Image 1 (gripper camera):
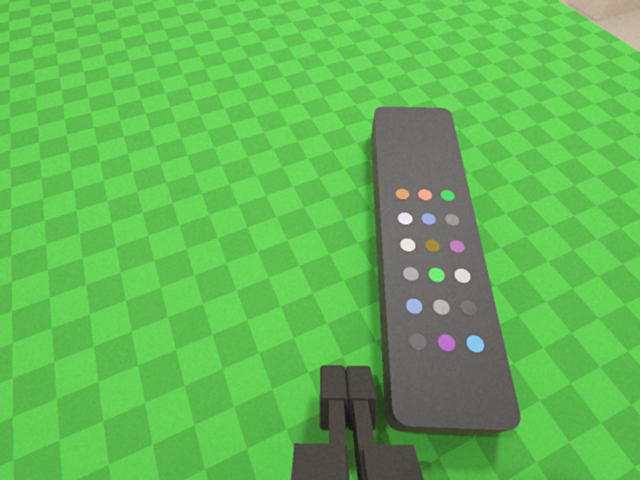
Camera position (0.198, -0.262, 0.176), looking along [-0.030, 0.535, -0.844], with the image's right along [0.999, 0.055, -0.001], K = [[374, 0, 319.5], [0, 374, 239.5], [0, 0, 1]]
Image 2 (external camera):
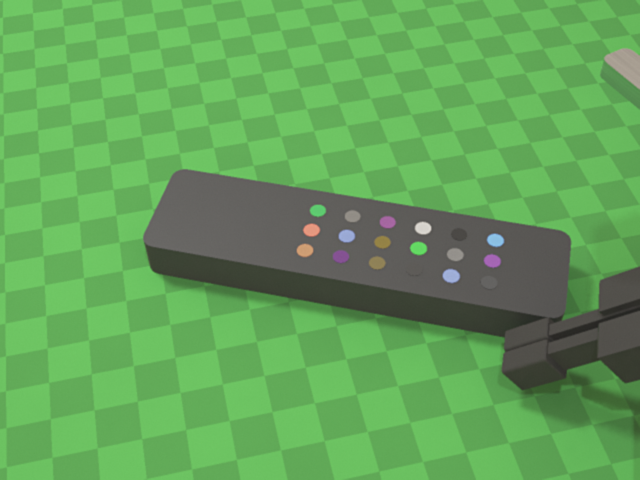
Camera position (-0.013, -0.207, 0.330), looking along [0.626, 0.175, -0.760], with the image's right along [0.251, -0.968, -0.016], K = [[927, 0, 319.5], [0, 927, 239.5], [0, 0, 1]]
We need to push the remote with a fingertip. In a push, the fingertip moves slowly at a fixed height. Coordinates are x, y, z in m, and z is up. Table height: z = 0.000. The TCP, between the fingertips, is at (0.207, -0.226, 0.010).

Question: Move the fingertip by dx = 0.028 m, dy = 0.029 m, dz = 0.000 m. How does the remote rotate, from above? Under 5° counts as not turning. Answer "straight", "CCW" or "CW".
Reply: CCW

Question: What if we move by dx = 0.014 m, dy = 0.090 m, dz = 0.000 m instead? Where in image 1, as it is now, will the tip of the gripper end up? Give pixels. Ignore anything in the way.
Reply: (372, 212)

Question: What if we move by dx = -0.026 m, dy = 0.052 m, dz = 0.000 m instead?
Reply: (295, 269)

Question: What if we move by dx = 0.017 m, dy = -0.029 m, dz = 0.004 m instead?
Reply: (390, 463)
